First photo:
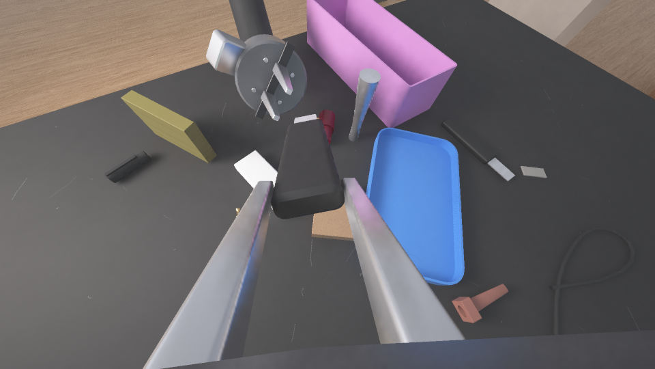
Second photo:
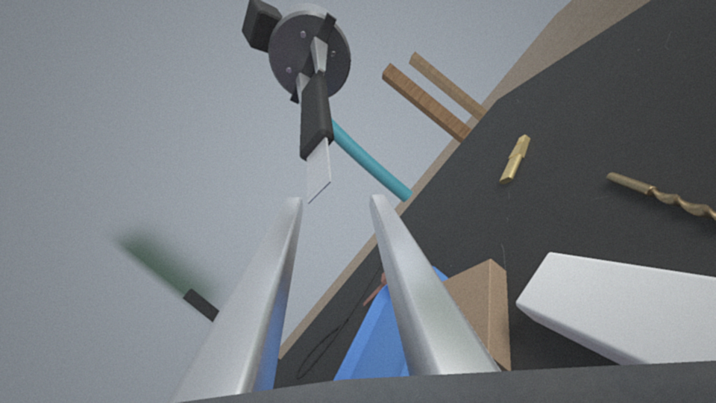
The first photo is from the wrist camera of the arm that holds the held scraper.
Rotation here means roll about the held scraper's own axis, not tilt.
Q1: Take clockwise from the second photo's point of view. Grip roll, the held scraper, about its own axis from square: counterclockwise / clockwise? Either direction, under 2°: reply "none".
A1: Clockwise

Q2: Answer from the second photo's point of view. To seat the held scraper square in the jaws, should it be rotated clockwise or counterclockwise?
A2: Counterclockwise

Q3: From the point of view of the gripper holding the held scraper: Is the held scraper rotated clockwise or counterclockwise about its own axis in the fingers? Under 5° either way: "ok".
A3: Counterclockwise

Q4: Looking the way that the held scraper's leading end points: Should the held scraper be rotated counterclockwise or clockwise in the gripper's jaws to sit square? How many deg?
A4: Clockwise, 10°

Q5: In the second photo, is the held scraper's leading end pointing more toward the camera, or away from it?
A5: Toward
